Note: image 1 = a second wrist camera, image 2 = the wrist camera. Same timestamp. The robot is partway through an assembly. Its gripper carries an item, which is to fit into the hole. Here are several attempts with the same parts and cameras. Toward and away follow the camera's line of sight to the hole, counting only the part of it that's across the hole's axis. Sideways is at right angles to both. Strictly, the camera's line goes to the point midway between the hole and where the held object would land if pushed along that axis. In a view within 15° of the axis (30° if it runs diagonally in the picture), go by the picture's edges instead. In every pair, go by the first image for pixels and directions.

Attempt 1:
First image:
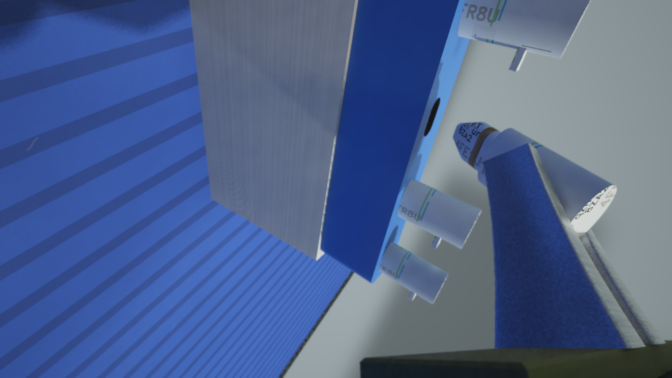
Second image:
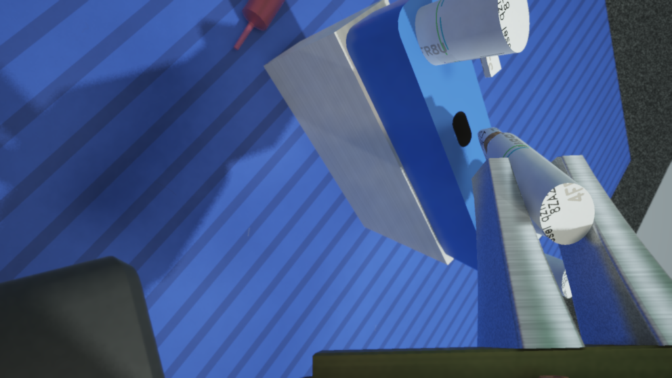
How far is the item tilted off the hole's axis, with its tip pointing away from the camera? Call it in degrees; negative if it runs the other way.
+31.1
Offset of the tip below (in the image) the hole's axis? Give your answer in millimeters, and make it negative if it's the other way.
+1.5
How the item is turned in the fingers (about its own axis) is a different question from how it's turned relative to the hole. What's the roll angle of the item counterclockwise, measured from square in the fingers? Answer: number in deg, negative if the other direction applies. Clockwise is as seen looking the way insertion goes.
+28.9
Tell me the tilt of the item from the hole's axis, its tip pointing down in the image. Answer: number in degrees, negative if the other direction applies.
-10.7
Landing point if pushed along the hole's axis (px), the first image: (429, 120)

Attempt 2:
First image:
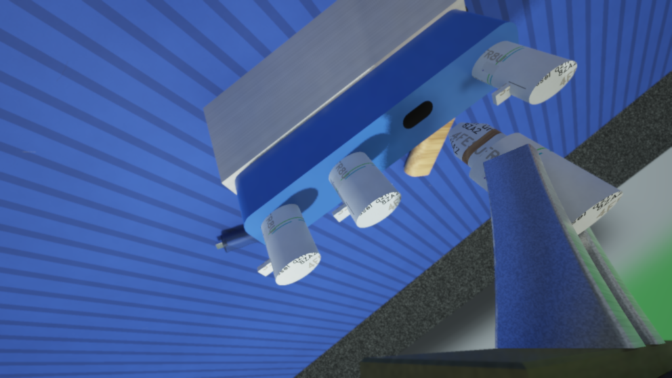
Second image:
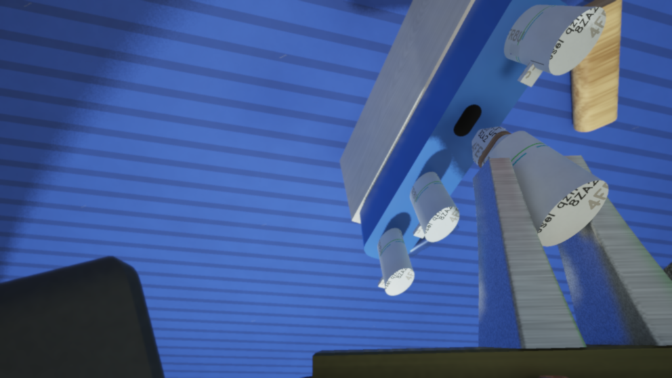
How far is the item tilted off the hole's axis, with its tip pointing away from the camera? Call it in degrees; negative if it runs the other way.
-2.6
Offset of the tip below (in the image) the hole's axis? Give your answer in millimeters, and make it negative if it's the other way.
-3.7
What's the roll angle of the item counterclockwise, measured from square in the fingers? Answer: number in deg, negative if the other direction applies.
-22.1
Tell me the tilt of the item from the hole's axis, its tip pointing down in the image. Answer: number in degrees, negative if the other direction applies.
0.0
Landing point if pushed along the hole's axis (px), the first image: (413, 101)

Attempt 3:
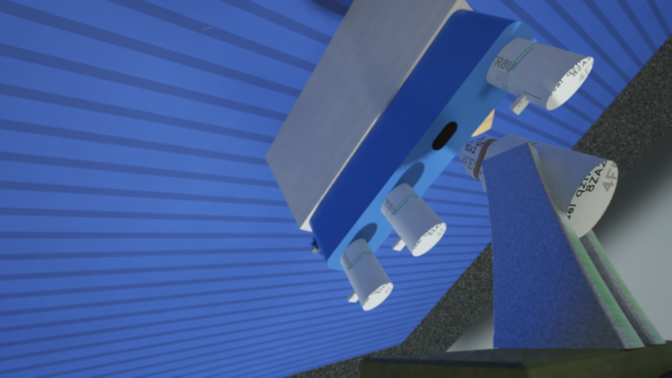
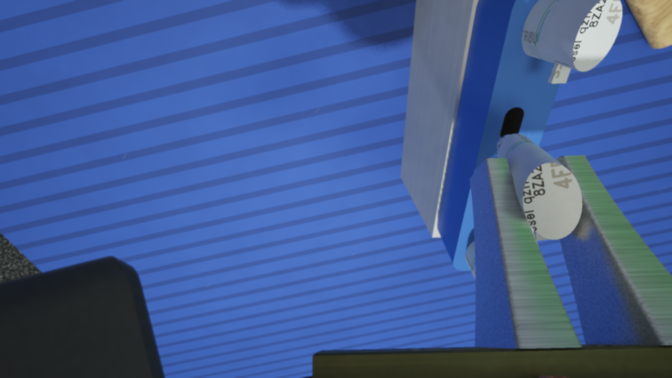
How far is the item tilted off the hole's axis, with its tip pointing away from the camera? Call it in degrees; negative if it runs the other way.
+15.7
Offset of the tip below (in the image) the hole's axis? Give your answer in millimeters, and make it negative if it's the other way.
0.0
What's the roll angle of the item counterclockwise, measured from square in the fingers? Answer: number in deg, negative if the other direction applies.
+17.7
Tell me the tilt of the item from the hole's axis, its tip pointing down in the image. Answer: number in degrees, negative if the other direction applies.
+8.8
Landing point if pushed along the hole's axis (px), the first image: (426, 122)

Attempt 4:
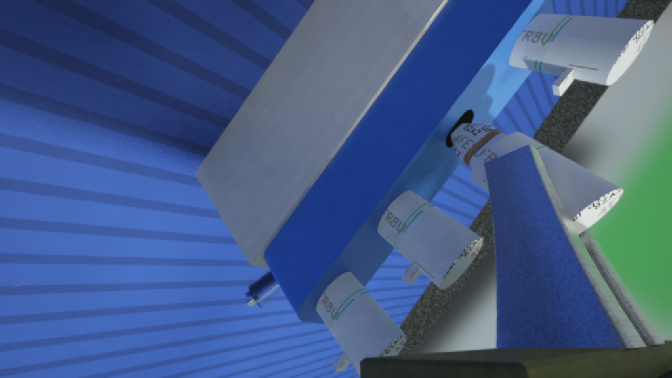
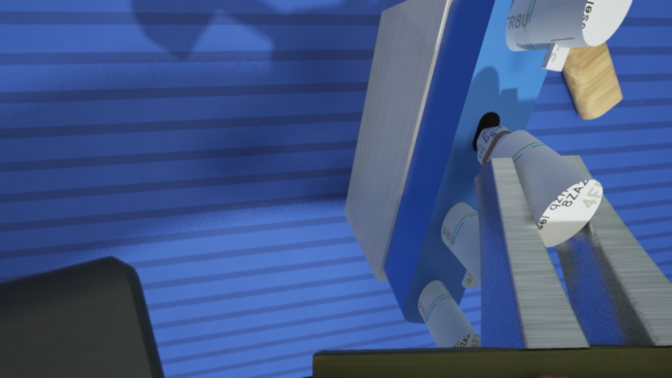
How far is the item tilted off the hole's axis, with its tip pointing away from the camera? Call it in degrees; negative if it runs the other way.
+8.4
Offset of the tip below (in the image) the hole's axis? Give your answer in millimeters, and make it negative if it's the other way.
+1.0
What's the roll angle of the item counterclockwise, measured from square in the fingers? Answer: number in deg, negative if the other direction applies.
-13.4
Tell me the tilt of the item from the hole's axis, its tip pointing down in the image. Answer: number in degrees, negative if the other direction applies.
-8.9
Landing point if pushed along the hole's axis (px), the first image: (456, 130)
